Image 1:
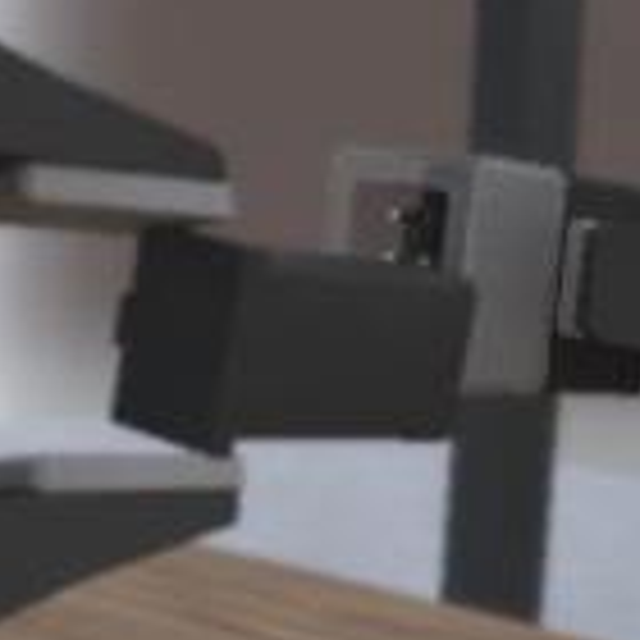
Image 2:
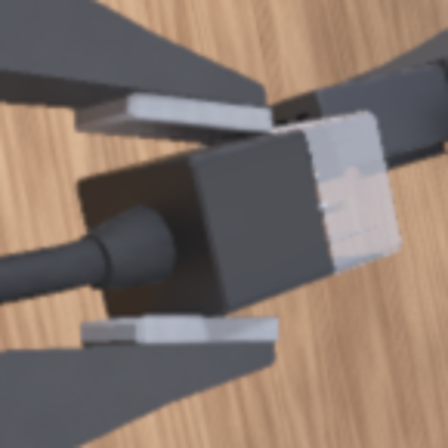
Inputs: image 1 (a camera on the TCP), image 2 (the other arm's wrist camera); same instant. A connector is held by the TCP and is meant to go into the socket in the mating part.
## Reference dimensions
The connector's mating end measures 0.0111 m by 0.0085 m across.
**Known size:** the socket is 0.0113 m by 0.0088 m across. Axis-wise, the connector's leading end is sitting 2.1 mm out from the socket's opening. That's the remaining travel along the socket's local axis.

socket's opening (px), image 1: (392, 264)
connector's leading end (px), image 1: (419, 350)
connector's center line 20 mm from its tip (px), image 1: (207, 339)
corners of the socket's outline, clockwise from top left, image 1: (353, 179), (449, 187), (431, 352), (337, 337)
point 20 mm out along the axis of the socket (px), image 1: (184, 244)
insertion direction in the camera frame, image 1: [0.74, -0.08, 0.67]
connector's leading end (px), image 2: (290, 141)
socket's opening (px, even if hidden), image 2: (327, 188)
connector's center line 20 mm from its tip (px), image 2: (409, 111)
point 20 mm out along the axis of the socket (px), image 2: (446, 153)
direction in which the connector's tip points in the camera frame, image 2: [-0.69, 0.34, -0.63]
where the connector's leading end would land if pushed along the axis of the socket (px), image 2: (275, 145)
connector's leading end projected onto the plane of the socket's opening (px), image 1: (439, 351)
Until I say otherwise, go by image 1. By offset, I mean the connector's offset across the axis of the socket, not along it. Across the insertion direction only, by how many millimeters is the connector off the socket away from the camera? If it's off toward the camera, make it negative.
-5 mm
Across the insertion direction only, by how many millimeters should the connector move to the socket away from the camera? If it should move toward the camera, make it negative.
+5 mm
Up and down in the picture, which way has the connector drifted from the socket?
Down
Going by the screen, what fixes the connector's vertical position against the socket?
Bring it higher
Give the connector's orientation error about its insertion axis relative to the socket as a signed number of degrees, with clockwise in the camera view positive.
6°
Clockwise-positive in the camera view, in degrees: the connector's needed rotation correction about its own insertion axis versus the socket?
-6°
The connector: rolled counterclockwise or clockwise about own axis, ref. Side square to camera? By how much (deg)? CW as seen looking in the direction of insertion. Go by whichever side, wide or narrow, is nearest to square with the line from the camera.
clockwise, 10 degrees
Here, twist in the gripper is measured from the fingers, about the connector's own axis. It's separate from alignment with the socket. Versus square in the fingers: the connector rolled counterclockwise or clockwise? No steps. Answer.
clockwise
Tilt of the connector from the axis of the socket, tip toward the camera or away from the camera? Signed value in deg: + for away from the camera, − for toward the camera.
0
